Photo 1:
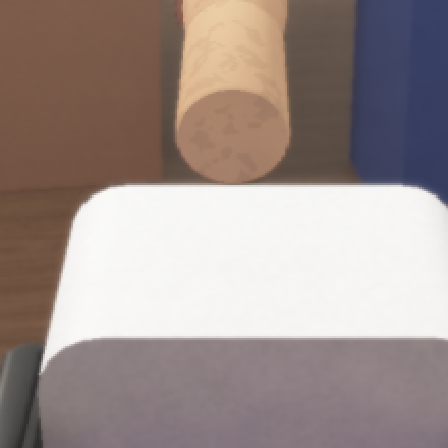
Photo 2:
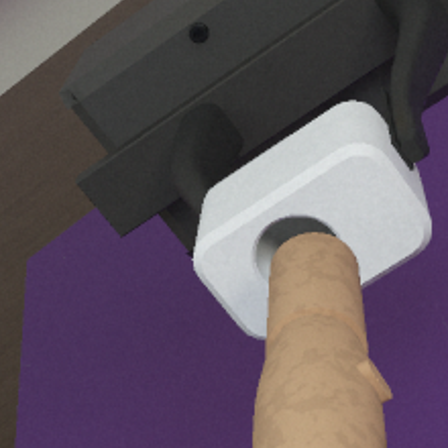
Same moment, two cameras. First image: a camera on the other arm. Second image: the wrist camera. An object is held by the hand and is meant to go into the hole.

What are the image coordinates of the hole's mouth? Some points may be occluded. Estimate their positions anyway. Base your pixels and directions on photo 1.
[289, 274]
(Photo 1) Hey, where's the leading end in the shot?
[232, 137]
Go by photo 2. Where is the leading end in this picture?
[314, 271]
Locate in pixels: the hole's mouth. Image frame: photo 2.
[298, 257]
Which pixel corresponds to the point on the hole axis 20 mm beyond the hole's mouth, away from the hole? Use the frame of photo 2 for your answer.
[298, 317]
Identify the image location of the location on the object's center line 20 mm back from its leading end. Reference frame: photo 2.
[316, 340]
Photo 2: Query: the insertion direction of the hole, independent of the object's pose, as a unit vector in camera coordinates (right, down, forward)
[-0.01, -0.39, 0.92]
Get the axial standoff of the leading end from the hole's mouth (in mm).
19
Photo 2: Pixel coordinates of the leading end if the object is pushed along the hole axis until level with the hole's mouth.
[312, 218]
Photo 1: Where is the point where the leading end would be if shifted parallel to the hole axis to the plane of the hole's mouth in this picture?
[230, 237]
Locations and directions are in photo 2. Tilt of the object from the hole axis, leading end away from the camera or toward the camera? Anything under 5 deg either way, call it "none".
none
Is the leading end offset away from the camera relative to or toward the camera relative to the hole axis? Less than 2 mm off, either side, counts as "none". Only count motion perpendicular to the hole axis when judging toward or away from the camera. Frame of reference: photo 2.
Toward
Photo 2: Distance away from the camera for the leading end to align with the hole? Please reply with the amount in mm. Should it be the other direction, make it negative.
7
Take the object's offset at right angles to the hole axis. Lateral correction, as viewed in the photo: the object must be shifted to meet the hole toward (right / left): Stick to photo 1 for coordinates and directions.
Right
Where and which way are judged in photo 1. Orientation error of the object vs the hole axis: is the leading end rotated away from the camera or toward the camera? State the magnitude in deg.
0.0 deg
